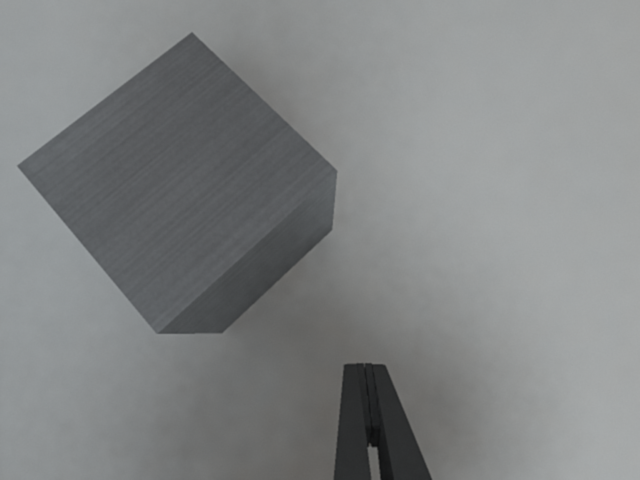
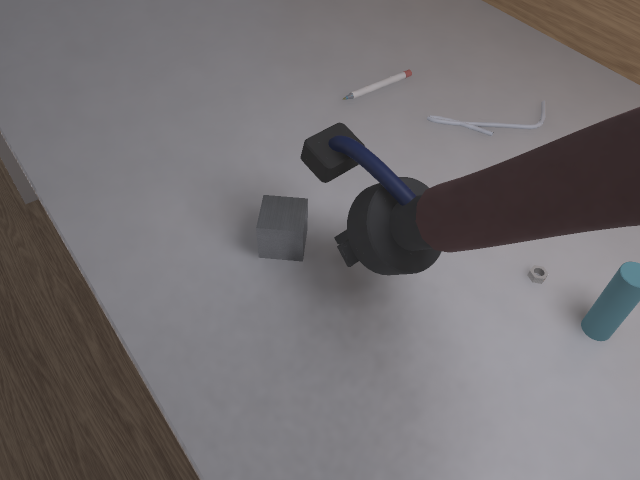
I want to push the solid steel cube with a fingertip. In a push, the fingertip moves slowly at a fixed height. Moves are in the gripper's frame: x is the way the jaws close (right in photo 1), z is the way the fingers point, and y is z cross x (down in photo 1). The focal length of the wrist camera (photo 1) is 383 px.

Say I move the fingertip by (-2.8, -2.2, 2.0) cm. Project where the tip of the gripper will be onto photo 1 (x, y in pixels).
(256, 255)

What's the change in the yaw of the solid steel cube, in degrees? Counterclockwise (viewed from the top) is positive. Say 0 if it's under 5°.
0

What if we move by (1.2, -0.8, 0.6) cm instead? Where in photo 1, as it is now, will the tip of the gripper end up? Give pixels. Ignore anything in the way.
(410, 330)
